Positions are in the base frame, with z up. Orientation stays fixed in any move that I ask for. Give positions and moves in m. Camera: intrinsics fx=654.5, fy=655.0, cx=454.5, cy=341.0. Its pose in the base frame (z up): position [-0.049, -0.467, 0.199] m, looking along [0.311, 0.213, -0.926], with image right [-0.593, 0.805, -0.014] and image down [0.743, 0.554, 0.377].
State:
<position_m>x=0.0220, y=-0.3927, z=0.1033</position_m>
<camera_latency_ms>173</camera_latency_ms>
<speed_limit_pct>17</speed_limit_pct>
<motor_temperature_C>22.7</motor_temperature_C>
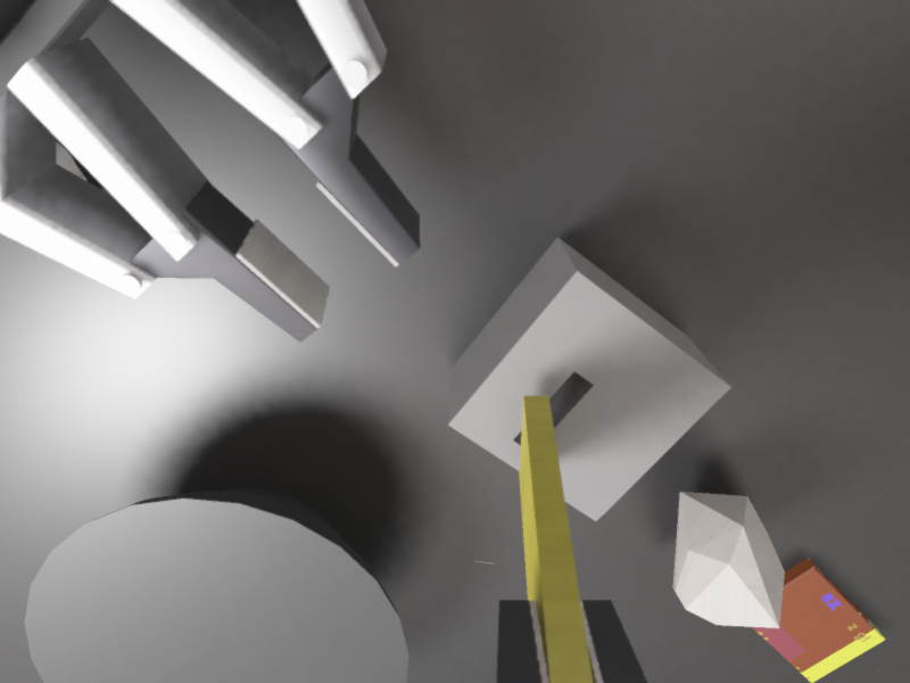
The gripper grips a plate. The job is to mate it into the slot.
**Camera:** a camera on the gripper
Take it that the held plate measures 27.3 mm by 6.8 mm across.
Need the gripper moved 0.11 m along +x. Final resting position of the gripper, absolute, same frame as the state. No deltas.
x=0.1320, y=-0.3927, z=0.1033
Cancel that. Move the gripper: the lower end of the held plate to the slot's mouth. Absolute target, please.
x=0.0151, y=-0.3906, z=0.0979
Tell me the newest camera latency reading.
173 ms
